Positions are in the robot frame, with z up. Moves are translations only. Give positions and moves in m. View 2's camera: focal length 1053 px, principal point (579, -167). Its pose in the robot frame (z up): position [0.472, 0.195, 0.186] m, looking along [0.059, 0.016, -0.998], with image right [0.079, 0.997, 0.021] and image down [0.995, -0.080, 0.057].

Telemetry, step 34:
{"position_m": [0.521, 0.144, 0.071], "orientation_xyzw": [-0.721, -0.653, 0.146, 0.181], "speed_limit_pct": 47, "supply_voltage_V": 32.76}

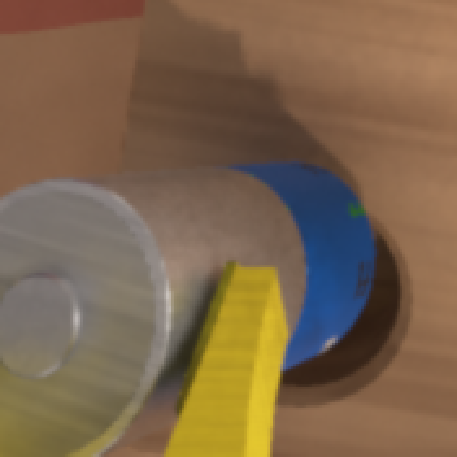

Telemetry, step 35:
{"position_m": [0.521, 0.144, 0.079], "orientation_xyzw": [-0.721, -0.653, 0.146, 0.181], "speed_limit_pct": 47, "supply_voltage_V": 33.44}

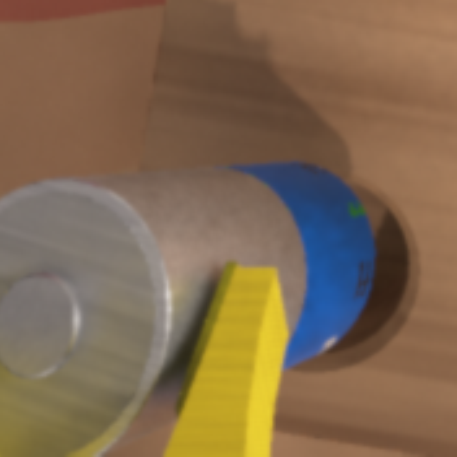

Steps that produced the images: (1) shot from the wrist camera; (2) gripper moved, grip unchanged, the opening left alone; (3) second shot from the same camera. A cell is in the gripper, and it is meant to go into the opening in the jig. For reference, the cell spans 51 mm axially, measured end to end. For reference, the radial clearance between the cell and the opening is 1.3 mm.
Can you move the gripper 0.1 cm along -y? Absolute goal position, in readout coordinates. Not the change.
[0.521, 0.143, 0.079]

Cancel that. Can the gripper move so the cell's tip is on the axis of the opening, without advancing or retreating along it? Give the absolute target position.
[0.530, 0.143, 0.079]

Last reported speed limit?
47%
